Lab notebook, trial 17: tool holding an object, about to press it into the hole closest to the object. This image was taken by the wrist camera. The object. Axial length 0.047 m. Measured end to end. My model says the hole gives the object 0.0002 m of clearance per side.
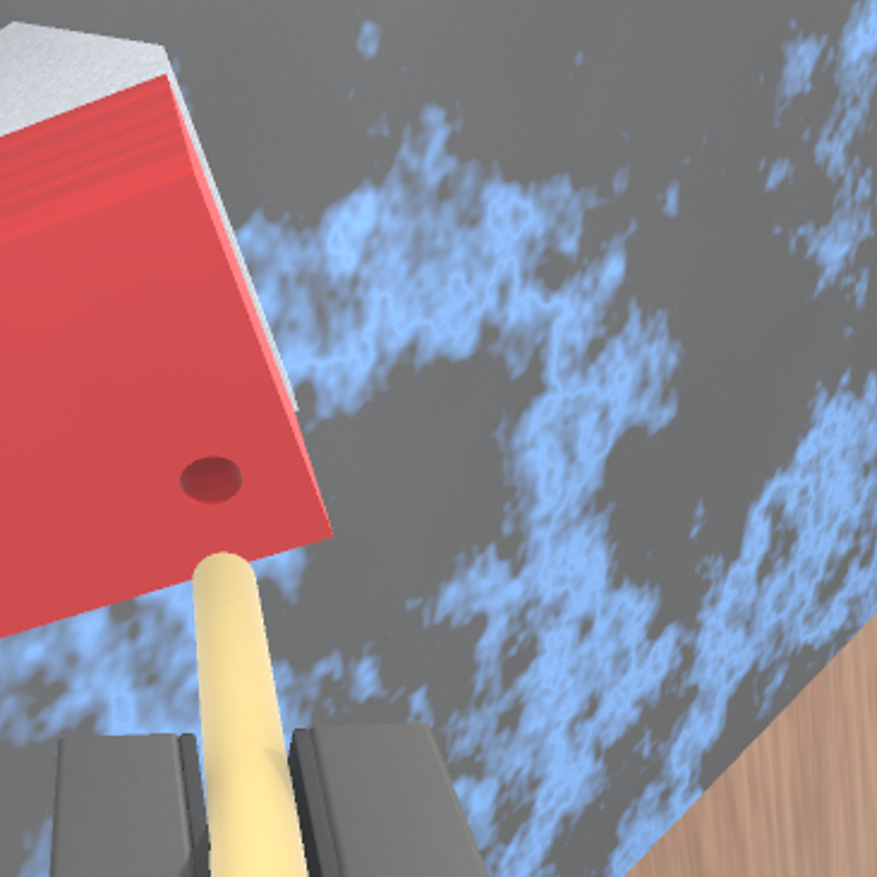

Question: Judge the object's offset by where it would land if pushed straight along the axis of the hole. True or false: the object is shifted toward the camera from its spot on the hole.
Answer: False
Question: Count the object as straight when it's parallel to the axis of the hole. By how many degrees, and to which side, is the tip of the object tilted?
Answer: 2.0° to the right
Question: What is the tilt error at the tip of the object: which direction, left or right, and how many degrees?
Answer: Right, 2.0°
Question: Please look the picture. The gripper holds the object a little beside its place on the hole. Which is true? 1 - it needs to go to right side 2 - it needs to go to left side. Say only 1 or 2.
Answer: 1
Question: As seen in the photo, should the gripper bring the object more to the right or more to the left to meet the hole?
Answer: It should bring it more to the right.
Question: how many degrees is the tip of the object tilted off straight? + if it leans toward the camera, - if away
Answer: -21.5°
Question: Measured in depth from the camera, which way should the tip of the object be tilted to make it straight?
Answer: Toward the camera
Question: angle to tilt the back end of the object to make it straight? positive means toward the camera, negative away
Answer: -21.5°
